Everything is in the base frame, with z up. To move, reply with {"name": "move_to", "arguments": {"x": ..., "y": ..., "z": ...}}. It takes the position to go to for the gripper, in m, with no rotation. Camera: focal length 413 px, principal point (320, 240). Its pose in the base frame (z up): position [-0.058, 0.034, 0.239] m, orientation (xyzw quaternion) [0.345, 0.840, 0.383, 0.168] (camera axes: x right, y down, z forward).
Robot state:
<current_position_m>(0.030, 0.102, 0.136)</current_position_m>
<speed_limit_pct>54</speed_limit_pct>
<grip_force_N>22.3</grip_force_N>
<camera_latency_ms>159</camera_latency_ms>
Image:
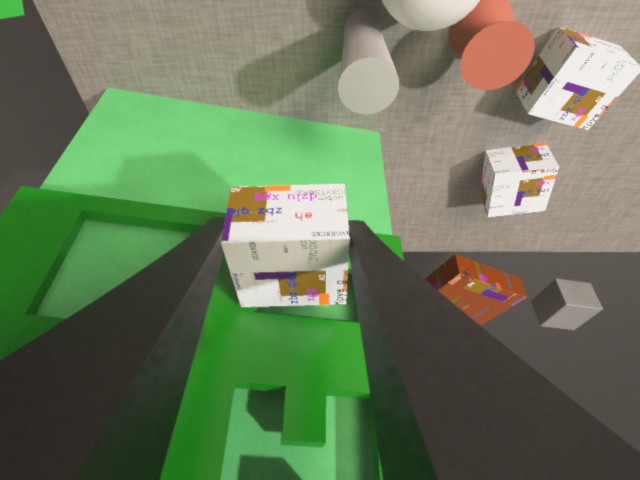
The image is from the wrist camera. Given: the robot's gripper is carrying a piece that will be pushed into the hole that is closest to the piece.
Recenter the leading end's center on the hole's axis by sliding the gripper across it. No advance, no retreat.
{"name": "move_to", "arguments": {"x": 0.026, "y": 0.108, "z": 0.135}}
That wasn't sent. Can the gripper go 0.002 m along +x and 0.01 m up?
{"name": "move_to", "arguments": {"x": 0.032, "y": 0.102, "z": 0.146}}
